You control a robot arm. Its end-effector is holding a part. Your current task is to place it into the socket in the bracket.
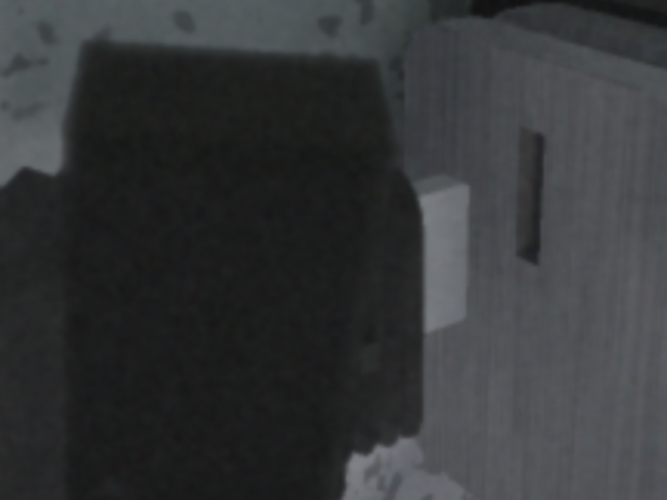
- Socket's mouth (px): (529, 197)
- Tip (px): (457, 246)
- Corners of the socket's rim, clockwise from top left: (520, 125), (545, 135), (538, 267), (514, 254)
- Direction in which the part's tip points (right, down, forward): [0.87, -0.20, 0.44]

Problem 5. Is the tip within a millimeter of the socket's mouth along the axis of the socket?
No
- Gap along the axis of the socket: 17.4 mm
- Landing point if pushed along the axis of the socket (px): (565, 213)

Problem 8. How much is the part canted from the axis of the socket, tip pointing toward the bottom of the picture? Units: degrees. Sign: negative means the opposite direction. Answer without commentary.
0

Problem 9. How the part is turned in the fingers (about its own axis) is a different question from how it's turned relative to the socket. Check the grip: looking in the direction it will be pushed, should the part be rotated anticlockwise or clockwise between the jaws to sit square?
It should be rotated clockwise between the jaws.

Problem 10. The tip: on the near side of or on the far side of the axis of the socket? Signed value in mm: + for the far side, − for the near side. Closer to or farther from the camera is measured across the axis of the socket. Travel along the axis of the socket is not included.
-5.8

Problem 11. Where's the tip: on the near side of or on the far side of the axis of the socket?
Near side
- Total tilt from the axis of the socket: 0°
